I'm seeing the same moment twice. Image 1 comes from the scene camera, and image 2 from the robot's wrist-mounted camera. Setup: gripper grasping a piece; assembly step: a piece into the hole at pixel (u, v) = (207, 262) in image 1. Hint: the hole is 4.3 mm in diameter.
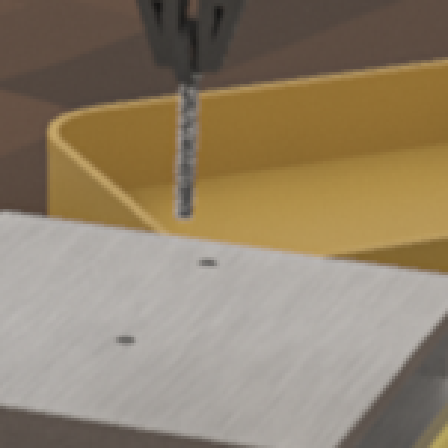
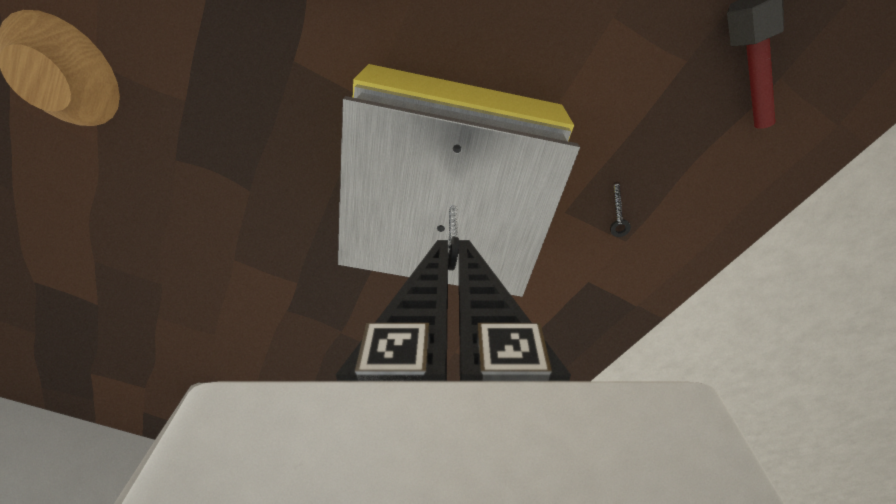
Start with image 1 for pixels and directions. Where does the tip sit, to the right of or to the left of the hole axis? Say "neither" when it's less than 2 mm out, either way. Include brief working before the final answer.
Tip at (183, 217), hole at (207, 262)
Gap along the axis ≈ 18.4 mm
Pushed straight in, it lands at (183, 299)
Its miss has a component of 24.0 px to the left
Scale that way ≈ 4.71 px/mm
Offset = 24.0 / 4.71 = 5.1 mm
Answer: Left
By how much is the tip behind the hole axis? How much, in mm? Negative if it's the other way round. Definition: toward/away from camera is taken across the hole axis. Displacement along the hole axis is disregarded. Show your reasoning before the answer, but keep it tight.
Image 1: tip at (183, 217), hole at (207, 262)
Image 2: tip at (453, 208), hole at (457, 149)
Let g be the gap along the axis, d the offset away from image 1's camera, and s the offset to the right in image 1
s ≈ -5.1 mm
In image 1 it looks 9.4 mm out along the axis: 0.93 g + 0.37 d = 9.4
In image 2 it looks 27.0 mm out along the axis: 0.37 g - 0.9 d - 0.25 s = 27.0
Solving: g = 18.5 mm, d = -21.0 mm
Answer: -21.0
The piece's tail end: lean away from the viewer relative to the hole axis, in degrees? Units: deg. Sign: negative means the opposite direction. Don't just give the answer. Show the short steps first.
If it were straight, the piece would be seen about 69° from end-on
It's seen about 68° from end-on
Its tail end leans 69 - 68 = 1° toward the viewer, so its tip points away from the viewer
Answer: -1
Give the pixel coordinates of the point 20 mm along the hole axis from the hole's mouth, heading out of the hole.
(208, 174)
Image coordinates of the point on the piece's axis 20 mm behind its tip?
(187, 126)
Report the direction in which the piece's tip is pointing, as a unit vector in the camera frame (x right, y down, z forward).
[-0.07, 0.94, 0.34]
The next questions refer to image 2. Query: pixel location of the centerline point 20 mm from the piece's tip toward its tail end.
(453, 231)
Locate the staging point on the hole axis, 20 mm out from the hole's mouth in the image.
(455, 166)
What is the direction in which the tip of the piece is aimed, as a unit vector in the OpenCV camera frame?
[0.00, -0.59, 0.81]
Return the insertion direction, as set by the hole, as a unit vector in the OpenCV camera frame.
[0.04, -0.58, 0.81]
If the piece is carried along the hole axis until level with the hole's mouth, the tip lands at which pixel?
(454, 190)
